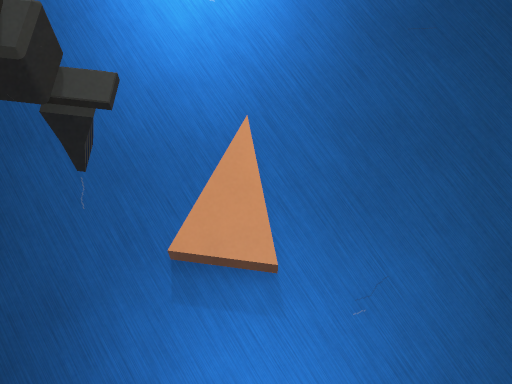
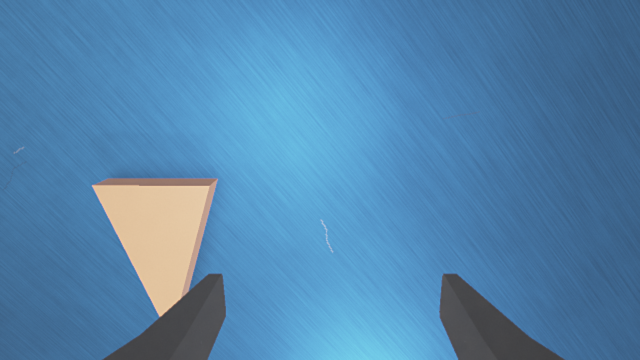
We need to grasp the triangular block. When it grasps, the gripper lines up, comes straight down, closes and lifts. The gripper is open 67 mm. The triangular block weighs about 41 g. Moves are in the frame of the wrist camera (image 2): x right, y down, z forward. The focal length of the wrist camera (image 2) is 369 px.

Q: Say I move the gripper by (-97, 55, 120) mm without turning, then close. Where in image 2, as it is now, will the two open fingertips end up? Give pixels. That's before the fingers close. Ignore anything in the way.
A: (121, 321) and (225, 322)

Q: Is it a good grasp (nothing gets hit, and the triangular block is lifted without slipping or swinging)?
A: Yes.
